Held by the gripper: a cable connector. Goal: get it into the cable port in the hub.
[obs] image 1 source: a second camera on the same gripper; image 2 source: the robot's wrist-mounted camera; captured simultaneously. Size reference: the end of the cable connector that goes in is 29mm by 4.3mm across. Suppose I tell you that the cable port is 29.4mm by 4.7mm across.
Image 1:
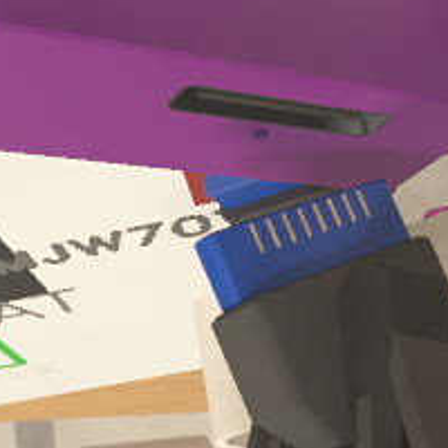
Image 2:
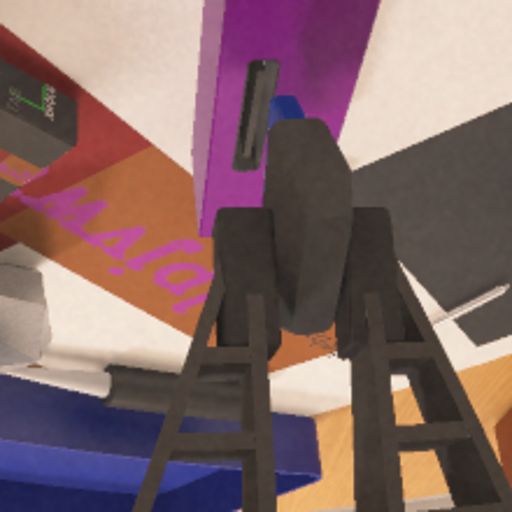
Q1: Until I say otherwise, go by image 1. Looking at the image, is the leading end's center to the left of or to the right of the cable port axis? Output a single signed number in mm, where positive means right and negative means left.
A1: -1
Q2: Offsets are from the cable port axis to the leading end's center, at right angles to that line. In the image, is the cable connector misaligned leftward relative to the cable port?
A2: Yes
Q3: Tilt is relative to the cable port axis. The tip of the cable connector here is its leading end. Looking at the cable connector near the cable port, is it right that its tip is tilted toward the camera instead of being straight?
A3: Yes
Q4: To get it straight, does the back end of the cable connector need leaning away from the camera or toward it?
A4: Toward the camera
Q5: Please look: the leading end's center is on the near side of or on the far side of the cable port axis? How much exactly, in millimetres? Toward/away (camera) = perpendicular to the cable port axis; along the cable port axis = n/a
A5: far side, 2 mm
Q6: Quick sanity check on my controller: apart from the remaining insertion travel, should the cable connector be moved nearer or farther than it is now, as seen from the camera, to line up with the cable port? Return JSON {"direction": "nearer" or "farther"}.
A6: {"direction": "nearer"}
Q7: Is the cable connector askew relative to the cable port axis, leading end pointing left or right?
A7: left
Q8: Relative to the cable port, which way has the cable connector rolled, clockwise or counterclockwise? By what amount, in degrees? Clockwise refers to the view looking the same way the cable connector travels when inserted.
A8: 0°
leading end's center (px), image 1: [293, 209]
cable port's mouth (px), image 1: [283, 112]
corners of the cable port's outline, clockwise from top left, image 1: [186, 85], [390, 117], [366, 135], [167, 107]
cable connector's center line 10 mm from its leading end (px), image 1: [327, 286]
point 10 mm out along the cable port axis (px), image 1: [298, 187]
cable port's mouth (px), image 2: [254, 119]
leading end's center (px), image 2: [276, 171]
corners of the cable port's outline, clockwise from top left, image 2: [250, 60], [279, 60], [257, 169], [233, 170]
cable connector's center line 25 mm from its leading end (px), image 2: [317, 271]
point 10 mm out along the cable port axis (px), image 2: [261, 165]
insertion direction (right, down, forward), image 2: [-0.03, -0.84, 0.55]
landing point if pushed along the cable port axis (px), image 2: [267, 117]
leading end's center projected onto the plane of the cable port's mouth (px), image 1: [275, 122]
